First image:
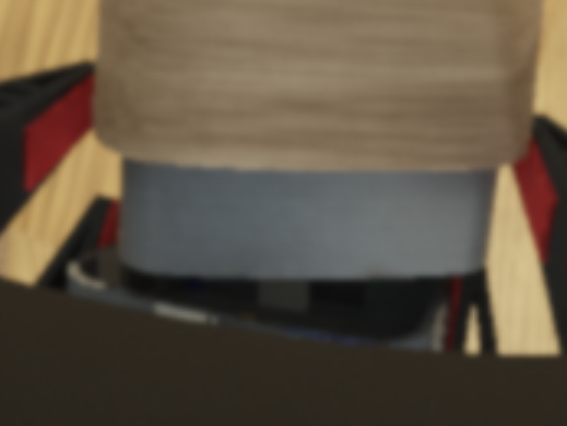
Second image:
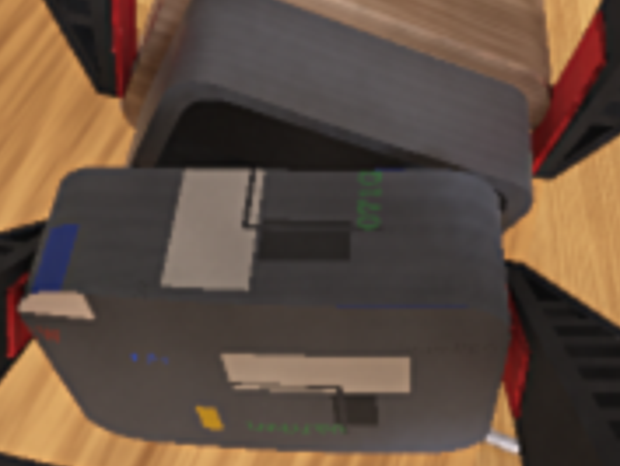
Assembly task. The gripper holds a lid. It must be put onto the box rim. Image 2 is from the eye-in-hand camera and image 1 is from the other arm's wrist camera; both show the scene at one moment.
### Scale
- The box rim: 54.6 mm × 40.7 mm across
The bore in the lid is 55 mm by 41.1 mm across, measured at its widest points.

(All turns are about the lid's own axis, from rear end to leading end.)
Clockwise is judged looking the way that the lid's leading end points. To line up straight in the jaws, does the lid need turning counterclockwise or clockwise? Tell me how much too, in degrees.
Clockwise, 5°

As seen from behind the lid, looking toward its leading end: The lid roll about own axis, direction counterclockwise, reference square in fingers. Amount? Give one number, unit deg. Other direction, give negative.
5

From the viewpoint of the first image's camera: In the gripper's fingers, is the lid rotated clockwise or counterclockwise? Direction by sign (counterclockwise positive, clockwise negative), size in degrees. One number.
-5
